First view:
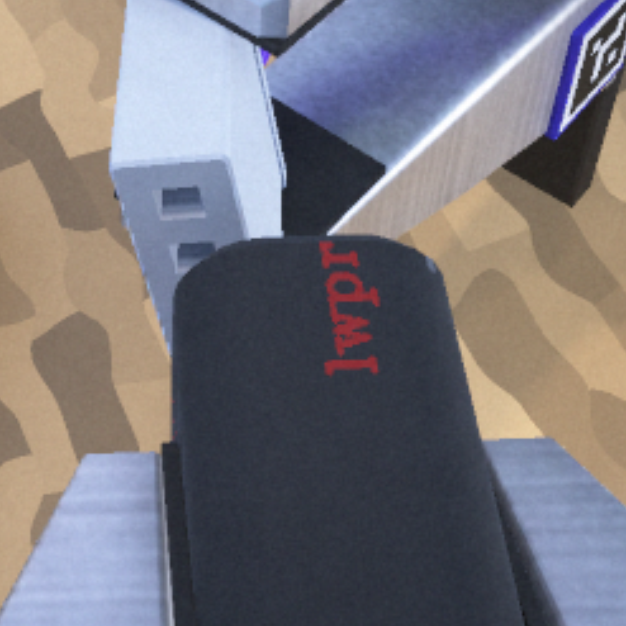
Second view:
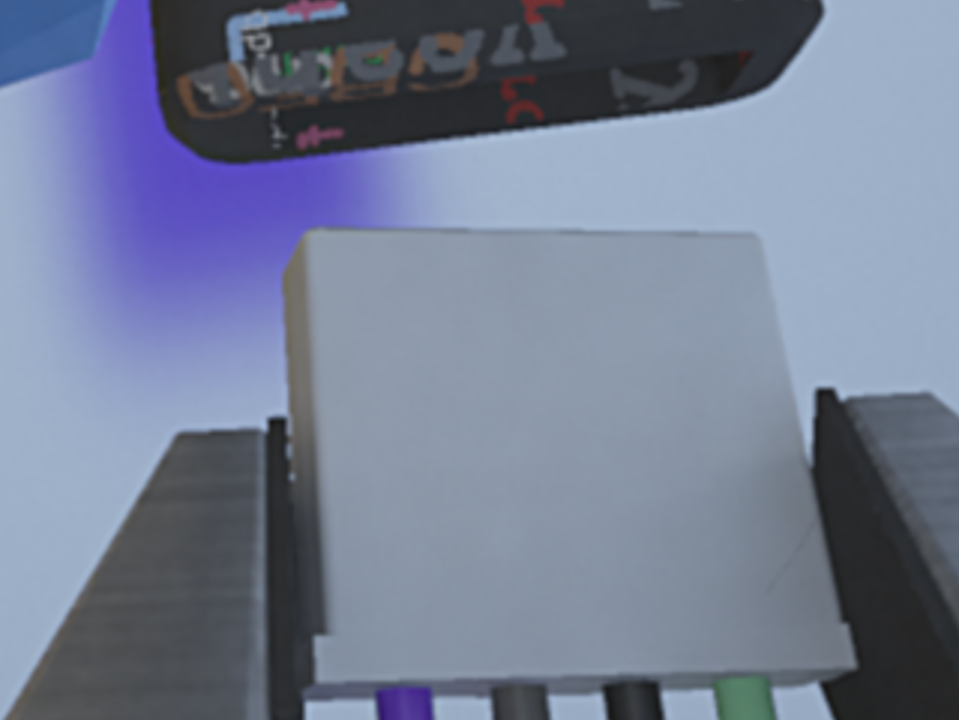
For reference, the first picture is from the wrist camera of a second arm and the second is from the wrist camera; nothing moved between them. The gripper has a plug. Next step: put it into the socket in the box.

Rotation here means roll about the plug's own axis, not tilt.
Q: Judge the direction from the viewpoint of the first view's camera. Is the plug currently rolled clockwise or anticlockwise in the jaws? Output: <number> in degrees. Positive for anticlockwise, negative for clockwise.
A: 11

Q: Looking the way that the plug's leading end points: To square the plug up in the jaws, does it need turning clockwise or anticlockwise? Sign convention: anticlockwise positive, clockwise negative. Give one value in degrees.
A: 11

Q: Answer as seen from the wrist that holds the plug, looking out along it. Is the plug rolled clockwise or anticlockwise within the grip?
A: clockwise

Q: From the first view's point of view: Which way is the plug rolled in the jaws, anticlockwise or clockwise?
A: anticlockwise
